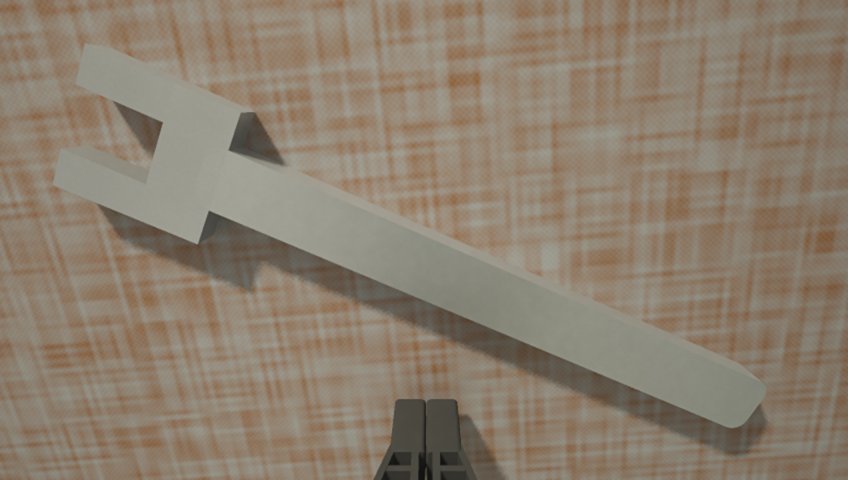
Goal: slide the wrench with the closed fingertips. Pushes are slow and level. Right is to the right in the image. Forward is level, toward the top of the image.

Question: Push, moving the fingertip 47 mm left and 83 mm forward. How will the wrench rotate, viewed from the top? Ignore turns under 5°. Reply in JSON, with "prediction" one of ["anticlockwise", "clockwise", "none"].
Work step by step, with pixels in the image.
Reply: The push goes from [426, 419] to [220, 105].
In the image, it goes mostly up.
The center of mass is at [408, 256].
The push's line passes left of the center of mass.
Pushing up, left of the center of mass, turns it clockwise.
Answer: {"prediction": "clockwise"}

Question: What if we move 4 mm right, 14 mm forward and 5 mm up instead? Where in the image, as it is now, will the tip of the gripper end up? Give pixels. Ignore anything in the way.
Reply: [442, 384]

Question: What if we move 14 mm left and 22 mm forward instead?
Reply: [372, 345]

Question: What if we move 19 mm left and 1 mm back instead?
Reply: [357, 420]
